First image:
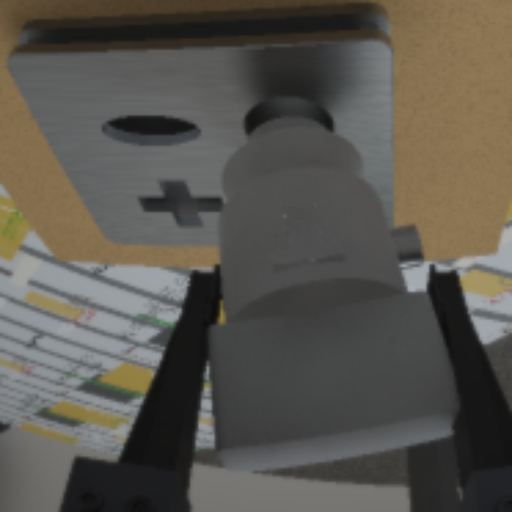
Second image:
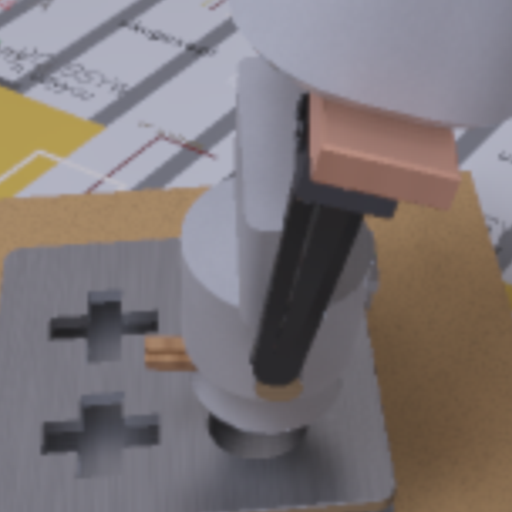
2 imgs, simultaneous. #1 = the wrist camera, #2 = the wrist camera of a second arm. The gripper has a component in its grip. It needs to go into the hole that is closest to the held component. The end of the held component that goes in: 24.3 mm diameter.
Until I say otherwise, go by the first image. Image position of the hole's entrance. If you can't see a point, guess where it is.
[289, 127]
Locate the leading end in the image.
[287, 149]
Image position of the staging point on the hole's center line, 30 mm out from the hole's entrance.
[284, 222]
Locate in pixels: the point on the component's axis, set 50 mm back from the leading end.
[318, 316]
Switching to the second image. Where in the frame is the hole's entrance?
[258, 421]
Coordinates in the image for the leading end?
[264, 395]
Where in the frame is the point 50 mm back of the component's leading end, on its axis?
[277, 251]
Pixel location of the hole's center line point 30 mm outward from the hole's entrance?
[250, 328]
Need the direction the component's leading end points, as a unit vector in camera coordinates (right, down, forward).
[-0.13, 0.51, 0.85]
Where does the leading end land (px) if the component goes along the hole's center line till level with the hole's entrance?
[266, 421]
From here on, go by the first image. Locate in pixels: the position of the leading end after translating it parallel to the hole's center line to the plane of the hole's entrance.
[289, 122]
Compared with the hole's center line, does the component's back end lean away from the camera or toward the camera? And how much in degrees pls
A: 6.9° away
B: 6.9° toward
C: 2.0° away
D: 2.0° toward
B
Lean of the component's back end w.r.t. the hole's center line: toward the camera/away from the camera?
Toward
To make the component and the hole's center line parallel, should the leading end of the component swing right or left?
Right
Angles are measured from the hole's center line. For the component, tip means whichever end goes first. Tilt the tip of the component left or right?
Right
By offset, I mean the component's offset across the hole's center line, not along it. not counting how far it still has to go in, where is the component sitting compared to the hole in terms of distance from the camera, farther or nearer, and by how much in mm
nearer, 2.1 mm
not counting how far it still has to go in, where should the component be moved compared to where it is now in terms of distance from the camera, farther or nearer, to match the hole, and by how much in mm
farther, 2.1 mm
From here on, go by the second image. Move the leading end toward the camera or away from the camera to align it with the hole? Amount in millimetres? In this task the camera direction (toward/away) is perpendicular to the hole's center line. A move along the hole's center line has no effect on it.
Away, 0.3 mm
